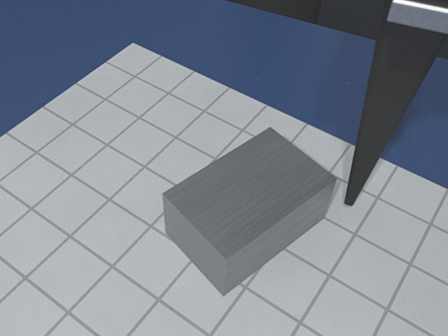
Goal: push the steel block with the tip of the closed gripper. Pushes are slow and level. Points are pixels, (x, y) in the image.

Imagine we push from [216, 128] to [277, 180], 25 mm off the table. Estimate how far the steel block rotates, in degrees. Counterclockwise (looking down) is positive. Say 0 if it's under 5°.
-30
